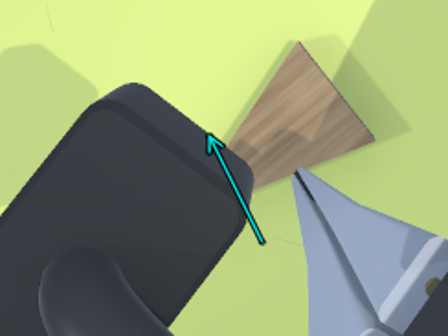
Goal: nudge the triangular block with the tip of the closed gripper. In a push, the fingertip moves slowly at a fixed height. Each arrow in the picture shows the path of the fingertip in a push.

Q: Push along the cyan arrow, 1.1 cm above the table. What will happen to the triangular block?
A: It slides, and turns clockwise by about 35° (seen from above).
